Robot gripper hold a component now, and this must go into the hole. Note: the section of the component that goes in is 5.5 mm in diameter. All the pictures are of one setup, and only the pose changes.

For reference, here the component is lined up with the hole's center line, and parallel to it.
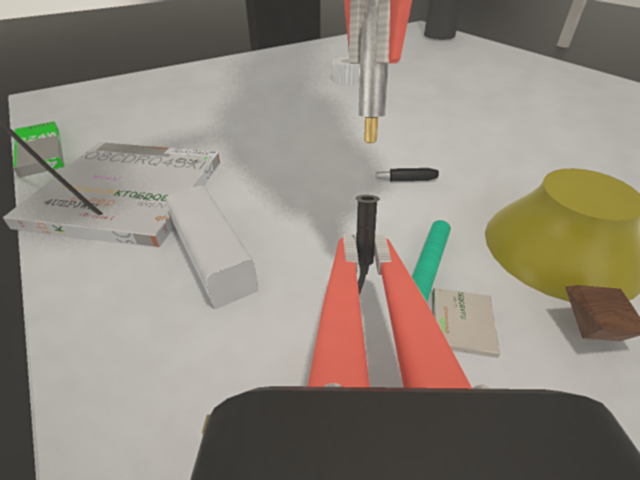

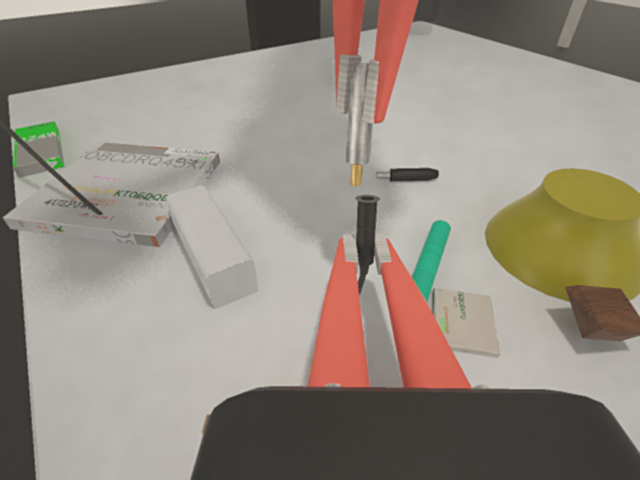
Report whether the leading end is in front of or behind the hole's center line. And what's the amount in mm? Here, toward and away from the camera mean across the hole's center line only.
7 mm behind
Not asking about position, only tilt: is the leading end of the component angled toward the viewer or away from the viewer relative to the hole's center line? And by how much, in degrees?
1° toward
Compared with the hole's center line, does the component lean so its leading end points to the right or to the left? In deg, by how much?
2° left
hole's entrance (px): [367, 198]
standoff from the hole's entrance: 4 mm

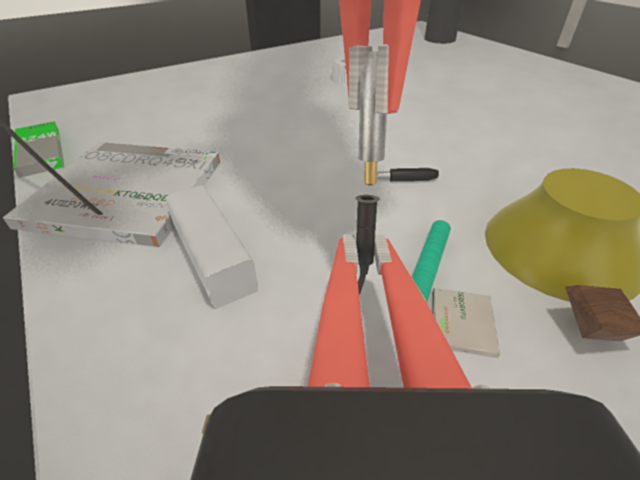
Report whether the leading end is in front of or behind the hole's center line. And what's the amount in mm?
3 mm in front
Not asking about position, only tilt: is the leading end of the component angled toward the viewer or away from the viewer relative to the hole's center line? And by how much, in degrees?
1° away
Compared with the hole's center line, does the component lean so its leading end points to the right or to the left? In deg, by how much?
0°
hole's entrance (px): [367, 198]
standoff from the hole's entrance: 8 mm

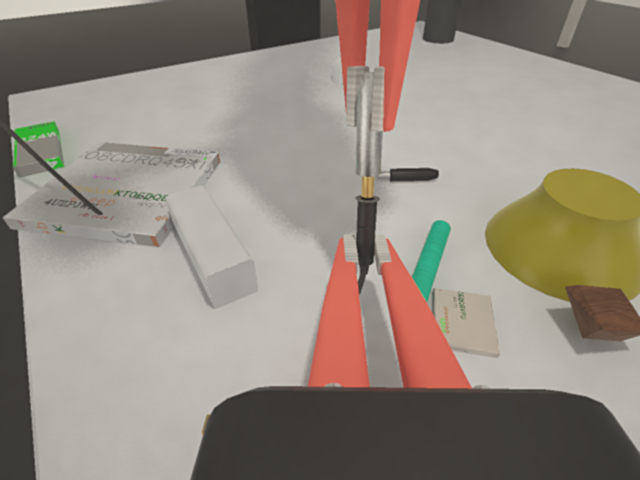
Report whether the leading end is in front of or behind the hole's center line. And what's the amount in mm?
0 mm
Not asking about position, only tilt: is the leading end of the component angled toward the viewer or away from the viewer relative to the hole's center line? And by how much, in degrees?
0°
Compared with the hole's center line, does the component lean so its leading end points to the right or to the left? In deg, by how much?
1° right
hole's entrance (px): [367, 198]
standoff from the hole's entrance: 1 mm
